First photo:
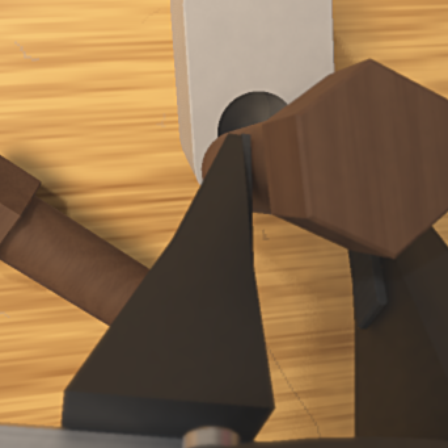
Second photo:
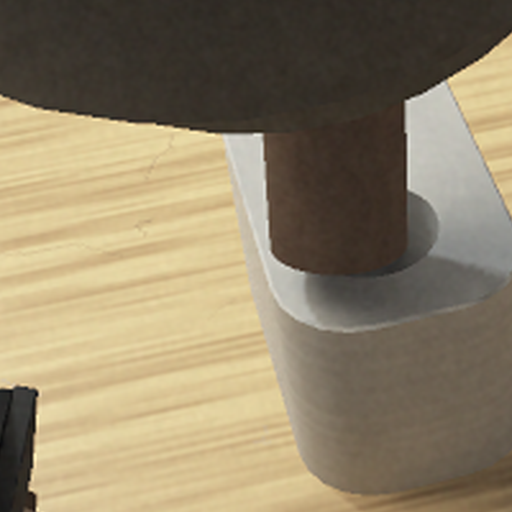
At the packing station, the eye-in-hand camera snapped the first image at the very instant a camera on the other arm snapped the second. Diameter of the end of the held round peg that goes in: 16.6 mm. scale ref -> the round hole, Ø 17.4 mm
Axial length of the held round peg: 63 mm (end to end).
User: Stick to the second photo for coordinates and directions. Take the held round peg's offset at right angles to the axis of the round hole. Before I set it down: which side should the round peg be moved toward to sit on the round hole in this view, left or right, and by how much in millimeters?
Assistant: Right, 3.9 millimeters
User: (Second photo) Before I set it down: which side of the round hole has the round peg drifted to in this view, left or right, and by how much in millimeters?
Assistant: Left, 3.9 millimeters
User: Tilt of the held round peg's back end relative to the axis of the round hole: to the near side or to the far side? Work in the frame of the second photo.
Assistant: far side
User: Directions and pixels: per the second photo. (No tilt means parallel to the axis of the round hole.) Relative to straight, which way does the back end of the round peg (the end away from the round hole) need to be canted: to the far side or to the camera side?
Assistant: Camera side
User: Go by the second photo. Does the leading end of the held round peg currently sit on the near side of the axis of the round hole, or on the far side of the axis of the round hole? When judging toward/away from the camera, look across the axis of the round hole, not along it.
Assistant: near side
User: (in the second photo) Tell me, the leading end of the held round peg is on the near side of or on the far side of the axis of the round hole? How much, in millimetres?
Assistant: 7.5 mm to the near side
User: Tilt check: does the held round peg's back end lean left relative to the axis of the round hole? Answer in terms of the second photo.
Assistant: no
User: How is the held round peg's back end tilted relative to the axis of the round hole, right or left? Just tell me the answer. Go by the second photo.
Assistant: right
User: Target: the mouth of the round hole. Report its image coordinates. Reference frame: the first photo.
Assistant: [257, 131]
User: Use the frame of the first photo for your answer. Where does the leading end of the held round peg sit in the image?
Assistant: [240, 170]
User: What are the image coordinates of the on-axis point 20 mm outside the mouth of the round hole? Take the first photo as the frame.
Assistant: [279, 151]
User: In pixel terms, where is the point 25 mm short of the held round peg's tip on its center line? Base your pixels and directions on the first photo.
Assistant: [280, 166]
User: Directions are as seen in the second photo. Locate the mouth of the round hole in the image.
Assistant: [369, 229]
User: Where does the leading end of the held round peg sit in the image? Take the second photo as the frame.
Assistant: [339, 243]
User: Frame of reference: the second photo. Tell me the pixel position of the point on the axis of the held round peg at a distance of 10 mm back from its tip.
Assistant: [336, 166]
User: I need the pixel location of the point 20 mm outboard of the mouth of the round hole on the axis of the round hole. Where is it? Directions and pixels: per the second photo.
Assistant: [356, 101]
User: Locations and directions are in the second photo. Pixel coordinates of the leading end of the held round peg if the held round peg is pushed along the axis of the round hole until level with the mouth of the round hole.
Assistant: [343, 274]
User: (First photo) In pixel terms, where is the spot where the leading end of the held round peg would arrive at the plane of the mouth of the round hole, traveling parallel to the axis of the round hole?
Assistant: [235, 164]
